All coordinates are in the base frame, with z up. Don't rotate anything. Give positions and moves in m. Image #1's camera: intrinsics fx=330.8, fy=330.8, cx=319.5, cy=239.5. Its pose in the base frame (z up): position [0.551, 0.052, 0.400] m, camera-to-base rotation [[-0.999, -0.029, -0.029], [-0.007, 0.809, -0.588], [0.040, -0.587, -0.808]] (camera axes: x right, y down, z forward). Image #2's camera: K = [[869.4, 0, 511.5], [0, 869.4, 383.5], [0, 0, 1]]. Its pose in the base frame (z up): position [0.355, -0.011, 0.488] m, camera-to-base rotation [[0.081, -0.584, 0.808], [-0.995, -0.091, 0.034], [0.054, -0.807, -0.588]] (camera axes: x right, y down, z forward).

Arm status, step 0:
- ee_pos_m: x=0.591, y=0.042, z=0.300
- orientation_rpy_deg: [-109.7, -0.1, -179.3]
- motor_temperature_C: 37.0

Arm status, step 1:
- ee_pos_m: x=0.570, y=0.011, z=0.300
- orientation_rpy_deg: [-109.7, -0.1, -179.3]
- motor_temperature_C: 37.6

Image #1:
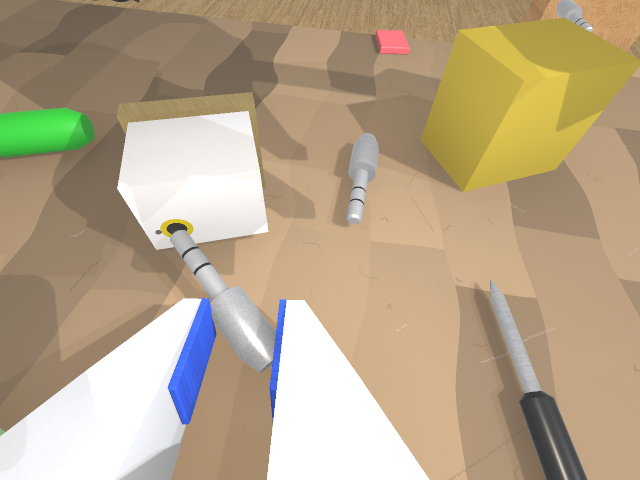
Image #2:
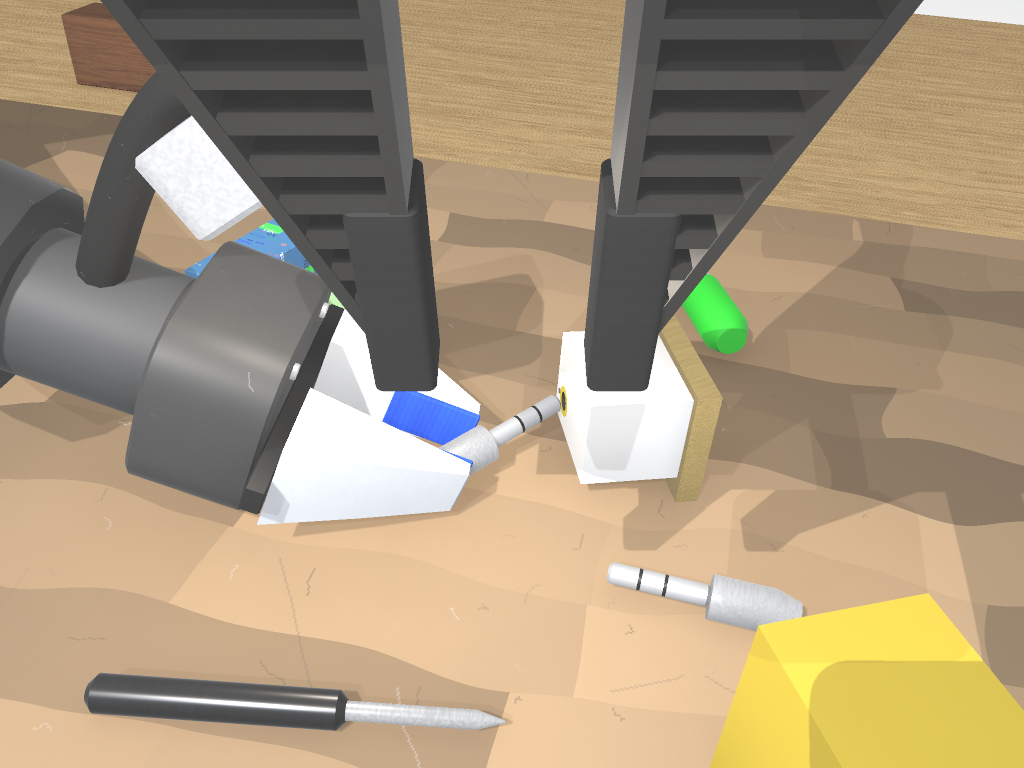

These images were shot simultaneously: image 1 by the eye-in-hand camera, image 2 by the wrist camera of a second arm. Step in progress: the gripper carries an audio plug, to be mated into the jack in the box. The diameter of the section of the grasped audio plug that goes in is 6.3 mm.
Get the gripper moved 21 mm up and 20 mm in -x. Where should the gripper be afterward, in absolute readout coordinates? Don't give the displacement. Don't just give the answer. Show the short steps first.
Now at x=0.570, y=0.011, z=0.300
Move by x=-0.020, y=0.000, z=0.021
x: 0.570 - 0.020 = 0.550
y: 0.011 + 0.000 = 0.011
z: 0.300 + 0.021 = 0.321
Final answer: x=0.550, y=0.011, z=0.321

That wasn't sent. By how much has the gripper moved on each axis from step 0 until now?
x=-0.021, y=-0.031, z=0.000

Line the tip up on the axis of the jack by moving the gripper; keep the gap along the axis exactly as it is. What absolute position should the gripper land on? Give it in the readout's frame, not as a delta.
x=0.570, y=0.011, z=0.300
